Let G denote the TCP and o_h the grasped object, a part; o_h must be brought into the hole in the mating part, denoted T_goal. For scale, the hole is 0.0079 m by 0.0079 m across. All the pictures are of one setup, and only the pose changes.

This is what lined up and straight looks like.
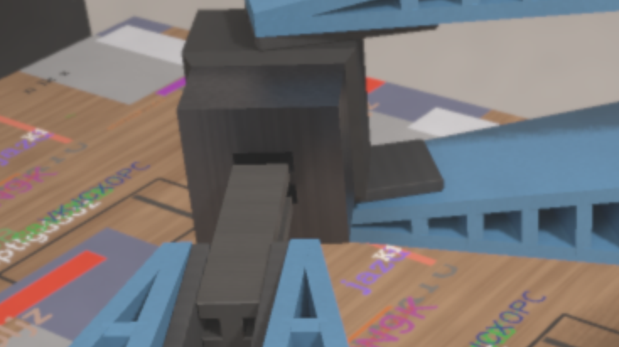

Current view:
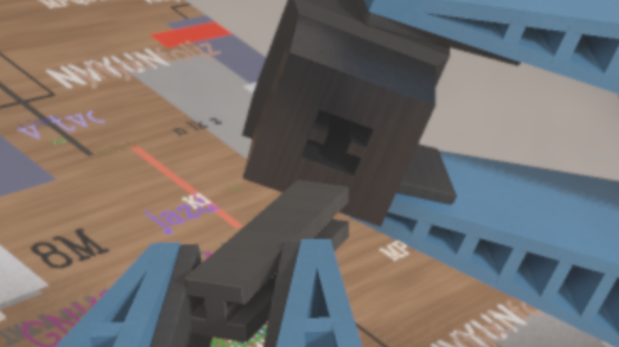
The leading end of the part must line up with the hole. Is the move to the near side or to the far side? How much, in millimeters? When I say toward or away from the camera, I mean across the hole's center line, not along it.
3.0 mm to the near side
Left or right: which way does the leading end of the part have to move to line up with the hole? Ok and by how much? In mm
0.5 mm right
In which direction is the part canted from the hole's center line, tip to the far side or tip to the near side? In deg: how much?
4.9° to the far side
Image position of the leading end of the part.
(324, 208)
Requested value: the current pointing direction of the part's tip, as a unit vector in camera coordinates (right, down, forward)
[0.30, -0.41, 0.86]

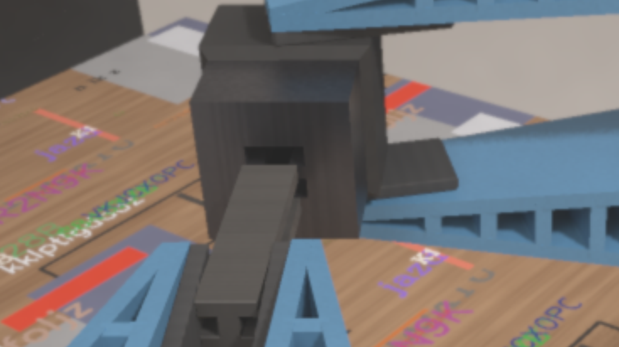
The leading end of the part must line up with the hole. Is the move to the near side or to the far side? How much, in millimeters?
0.0 mm
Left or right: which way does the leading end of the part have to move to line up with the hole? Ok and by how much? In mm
0.1 mm left
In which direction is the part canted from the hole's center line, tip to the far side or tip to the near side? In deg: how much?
0.0°
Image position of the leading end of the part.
(272, 188)
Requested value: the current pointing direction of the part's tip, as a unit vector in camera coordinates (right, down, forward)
[0.04, -0.55, 0.84]

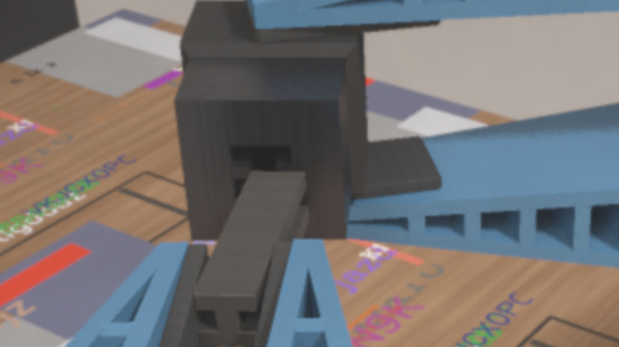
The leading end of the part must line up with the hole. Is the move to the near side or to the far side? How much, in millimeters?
2.4 mm to the near side
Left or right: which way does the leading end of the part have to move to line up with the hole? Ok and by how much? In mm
2.9 mm left
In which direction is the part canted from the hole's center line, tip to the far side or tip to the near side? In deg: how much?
2.1° to the far side
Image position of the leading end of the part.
(280, 195)
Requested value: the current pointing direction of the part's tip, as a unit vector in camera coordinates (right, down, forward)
[0.07, -0.50, 0.86]

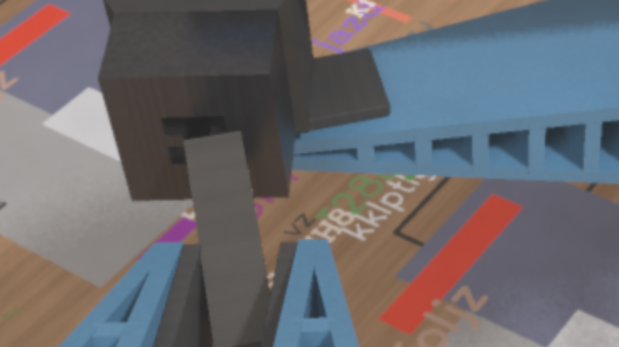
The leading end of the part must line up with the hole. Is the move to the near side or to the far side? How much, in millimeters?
0.4 mm to the near side
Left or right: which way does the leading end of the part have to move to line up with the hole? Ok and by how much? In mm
2.5 mm left
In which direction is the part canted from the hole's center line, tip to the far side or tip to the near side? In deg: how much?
3.7° to the near side
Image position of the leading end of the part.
(216, 153)
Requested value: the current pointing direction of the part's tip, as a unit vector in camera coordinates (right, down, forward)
[-0.22, -0.80, 0.56]
